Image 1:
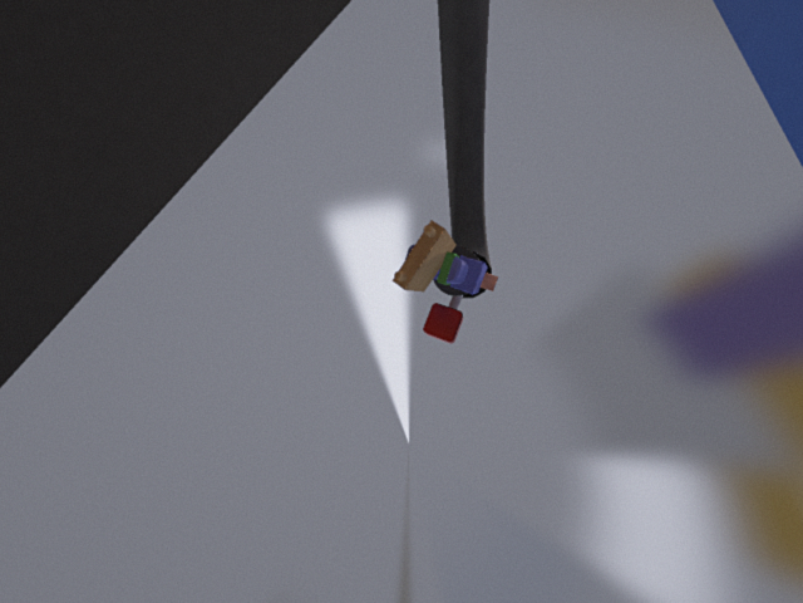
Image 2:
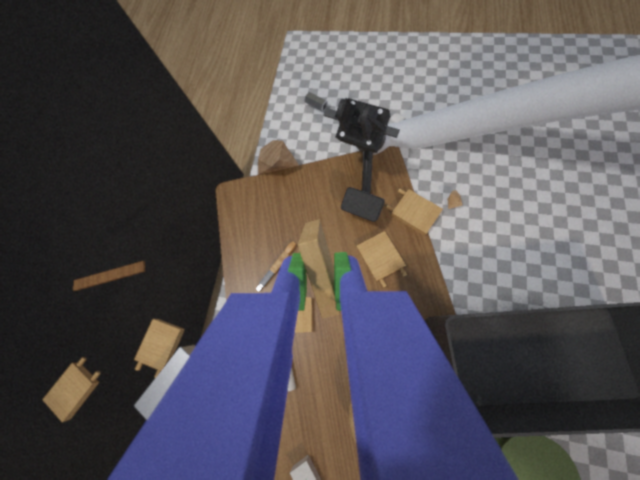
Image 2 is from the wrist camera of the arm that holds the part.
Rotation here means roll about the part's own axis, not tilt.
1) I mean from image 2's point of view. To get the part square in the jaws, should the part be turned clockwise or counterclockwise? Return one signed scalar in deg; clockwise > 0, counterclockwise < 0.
15.5
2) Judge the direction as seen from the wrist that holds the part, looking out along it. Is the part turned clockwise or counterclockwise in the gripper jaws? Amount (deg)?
counterclockwise, 15.5 degrees
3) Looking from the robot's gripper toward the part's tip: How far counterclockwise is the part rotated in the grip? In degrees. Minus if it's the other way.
15.5
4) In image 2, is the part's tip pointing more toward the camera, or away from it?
away
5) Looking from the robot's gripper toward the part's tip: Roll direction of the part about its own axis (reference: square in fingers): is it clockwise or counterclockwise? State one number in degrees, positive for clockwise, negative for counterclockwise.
-15.5
